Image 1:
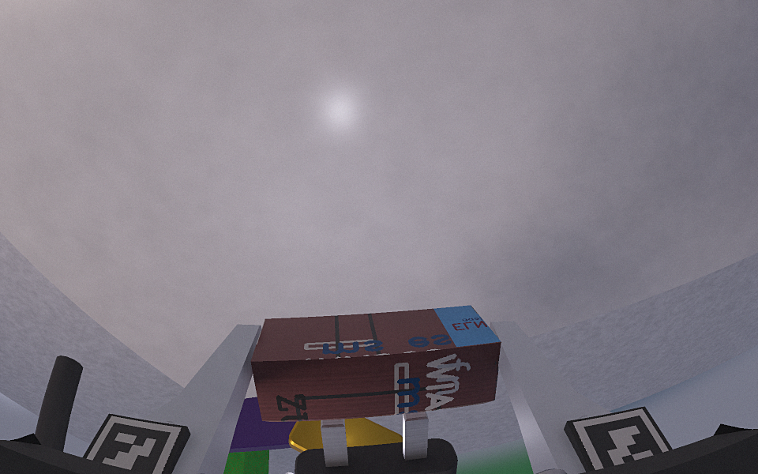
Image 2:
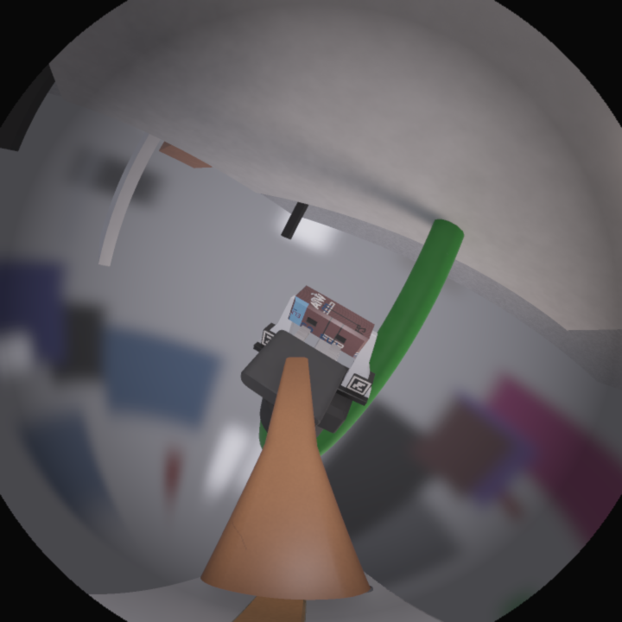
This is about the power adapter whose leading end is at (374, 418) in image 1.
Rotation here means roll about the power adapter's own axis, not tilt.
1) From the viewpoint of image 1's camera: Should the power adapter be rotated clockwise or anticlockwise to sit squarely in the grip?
Clockwise
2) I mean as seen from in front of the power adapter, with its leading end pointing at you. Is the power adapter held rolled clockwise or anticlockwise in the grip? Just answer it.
Anticlockwise
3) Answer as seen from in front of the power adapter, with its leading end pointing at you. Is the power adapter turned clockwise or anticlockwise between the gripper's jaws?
Anticlockwise
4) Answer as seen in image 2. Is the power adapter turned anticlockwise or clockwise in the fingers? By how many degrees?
18° clockwise
